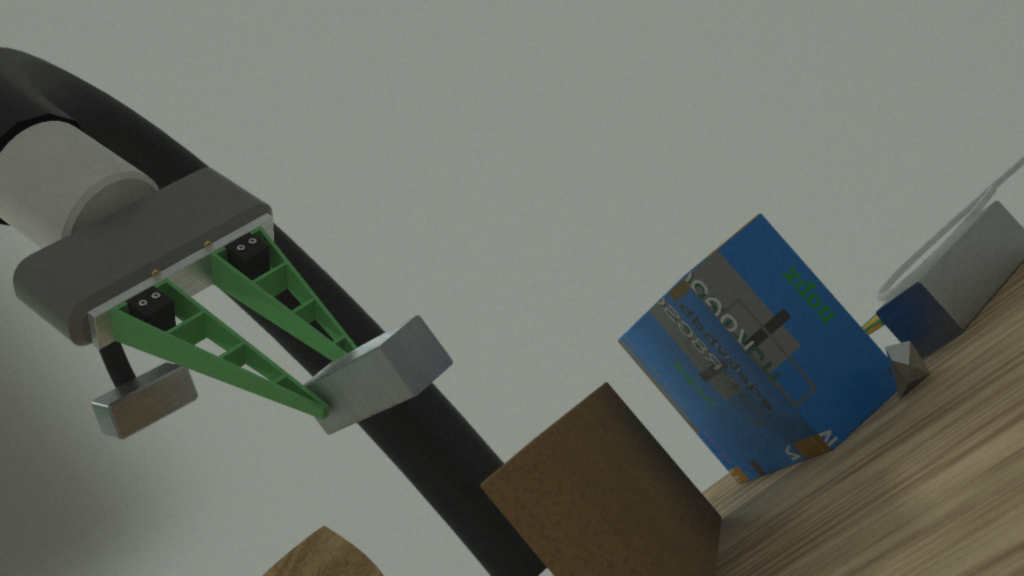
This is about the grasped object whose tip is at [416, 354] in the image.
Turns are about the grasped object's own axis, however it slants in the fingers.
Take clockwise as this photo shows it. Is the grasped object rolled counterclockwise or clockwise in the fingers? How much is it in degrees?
counterclockwise, 4.3°
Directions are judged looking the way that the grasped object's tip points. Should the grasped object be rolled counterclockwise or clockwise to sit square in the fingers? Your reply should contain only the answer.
counterclockwise
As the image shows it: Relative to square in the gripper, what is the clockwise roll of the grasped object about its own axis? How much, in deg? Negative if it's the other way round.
-4.3
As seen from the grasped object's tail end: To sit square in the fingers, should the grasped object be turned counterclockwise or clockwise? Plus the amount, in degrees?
counterclockwise, 4.3°
